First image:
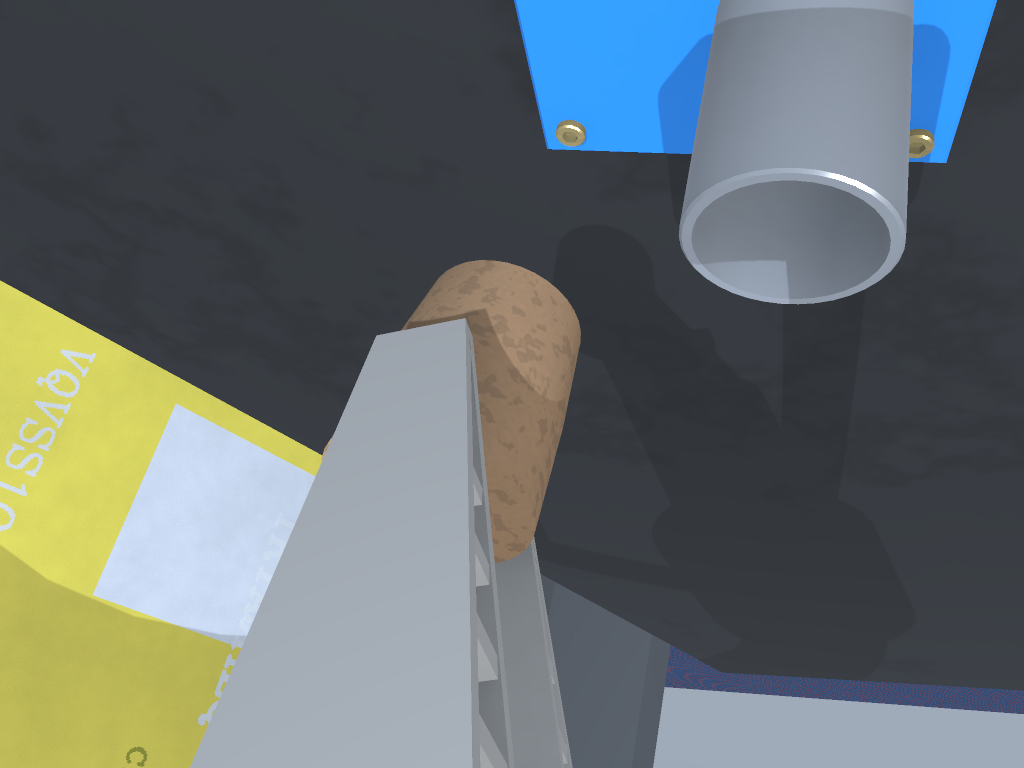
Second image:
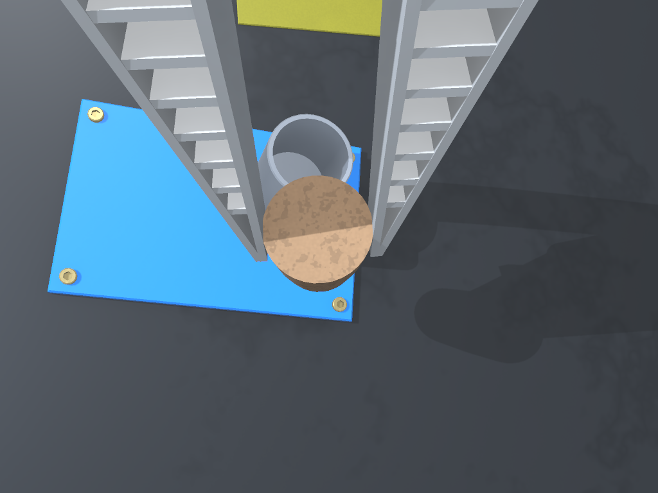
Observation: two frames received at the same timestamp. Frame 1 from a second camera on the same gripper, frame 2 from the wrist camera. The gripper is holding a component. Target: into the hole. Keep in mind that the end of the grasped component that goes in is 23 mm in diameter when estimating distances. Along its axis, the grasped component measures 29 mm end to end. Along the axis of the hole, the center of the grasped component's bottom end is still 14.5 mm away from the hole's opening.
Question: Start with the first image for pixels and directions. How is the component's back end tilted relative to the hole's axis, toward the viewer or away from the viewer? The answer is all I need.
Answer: toward
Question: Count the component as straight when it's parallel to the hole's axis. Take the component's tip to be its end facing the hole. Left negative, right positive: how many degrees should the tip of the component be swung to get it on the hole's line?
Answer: -4°
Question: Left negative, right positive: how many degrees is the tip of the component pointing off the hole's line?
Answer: 4°
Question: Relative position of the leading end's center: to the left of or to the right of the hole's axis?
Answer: left
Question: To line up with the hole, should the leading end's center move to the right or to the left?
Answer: right
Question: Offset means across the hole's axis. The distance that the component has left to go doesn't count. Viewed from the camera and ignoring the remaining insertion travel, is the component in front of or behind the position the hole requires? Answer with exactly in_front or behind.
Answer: behind
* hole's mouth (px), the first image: (787, 244)
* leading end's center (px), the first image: (503, 323)
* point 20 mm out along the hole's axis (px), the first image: (772, 384)
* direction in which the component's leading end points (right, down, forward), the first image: [0.28, -0.71, 0.65]
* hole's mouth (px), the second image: (311, 155)
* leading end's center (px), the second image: (318, 254)
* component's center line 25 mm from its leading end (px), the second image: (317, 232)
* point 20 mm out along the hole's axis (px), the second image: (329, 128)
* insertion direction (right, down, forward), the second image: [-0.27, 0.21, 0.94]
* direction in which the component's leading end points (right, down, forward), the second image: [-0.01, 0.21, 0.98]
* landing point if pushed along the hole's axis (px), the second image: (305, 264)
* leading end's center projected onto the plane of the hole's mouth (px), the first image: (527, 233)
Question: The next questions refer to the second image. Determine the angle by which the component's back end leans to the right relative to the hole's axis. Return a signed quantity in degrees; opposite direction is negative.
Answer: -15
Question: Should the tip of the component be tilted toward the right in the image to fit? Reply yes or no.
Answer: no
